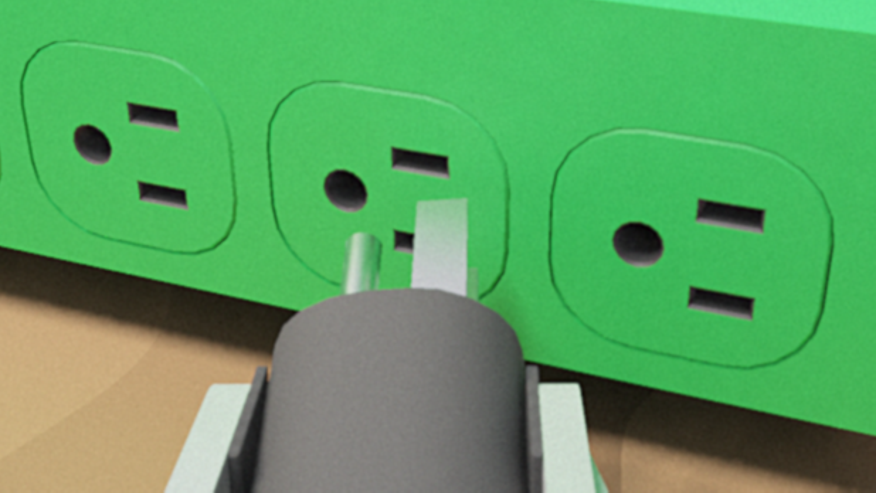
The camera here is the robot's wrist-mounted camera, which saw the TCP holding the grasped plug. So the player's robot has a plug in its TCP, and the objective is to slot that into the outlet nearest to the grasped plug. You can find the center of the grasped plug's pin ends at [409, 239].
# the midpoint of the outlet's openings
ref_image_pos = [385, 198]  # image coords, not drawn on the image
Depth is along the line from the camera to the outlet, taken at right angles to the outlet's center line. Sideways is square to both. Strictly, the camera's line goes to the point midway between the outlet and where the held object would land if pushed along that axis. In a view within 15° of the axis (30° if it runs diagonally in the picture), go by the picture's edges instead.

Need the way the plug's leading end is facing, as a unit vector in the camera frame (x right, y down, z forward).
[0.00, -0.64, 0.77]
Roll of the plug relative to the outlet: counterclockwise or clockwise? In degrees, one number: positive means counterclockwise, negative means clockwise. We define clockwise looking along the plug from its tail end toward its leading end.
+3
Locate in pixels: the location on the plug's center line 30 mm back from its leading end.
[395, 437]
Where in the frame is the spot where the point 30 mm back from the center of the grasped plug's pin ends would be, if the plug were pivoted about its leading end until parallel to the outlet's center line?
[303, 378]
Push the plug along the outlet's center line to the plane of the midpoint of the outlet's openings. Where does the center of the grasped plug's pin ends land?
[427, 216]
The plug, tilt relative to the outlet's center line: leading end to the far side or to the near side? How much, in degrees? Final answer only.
Near side, 2 degrees
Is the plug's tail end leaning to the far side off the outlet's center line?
Yes
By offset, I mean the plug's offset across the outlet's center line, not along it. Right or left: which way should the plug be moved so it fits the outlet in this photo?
left
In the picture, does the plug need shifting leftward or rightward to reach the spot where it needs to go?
It needs shifting leftward.
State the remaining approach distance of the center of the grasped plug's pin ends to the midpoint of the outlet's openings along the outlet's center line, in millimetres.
6 mm
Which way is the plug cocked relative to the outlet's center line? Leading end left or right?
Left
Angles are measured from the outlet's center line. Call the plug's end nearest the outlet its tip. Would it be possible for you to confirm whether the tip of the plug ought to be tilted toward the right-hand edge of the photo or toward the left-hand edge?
It ought to be tilted toward the right-hand edge.
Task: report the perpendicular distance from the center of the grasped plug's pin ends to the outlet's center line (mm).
6 mm
